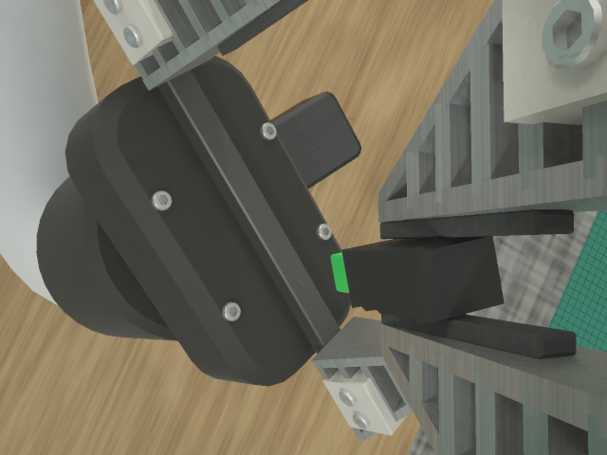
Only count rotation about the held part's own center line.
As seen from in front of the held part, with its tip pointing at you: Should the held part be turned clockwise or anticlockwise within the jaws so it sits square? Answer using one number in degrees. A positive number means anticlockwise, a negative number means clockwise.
10
